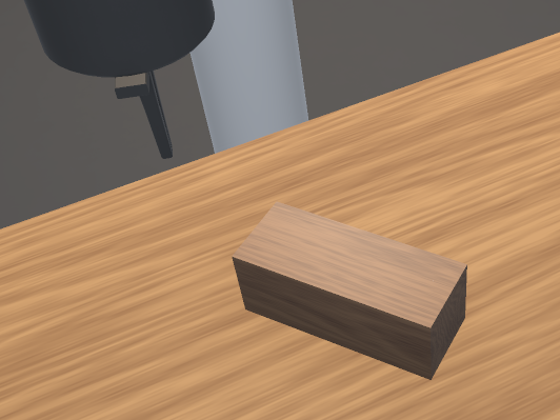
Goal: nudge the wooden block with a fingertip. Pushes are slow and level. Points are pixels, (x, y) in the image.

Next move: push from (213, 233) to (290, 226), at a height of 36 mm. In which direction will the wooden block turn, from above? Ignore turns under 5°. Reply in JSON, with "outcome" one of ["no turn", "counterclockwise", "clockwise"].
{"outcome": "clockwise"}

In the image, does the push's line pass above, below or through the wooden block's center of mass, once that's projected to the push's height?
Above it

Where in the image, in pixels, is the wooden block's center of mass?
(351, 288)

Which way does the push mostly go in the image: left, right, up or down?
right
